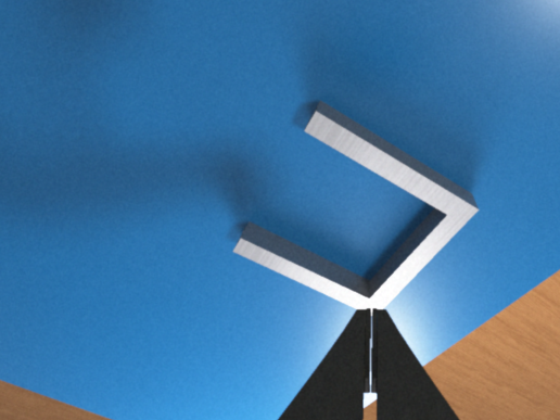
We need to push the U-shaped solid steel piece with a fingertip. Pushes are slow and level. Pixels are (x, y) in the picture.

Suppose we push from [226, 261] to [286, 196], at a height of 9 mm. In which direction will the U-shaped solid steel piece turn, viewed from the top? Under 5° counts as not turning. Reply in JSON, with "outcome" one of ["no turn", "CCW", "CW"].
{"outcome": "CW"}
